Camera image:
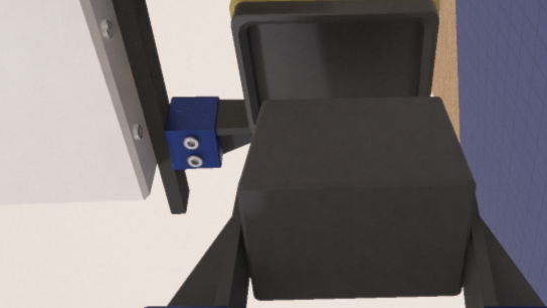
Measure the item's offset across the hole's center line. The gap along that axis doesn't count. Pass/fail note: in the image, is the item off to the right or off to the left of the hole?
Off to the right
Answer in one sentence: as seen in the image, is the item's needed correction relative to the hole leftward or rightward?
Its needed correction is leftward.
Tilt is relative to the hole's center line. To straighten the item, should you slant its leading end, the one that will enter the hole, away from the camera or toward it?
toward
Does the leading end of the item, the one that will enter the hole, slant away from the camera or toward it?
away
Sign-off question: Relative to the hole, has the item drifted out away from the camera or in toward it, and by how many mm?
Out away from the camera, 10.6 mm
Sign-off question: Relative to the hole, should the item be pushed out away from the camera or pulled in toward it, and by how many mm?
In toward the camera, 10.6 mm
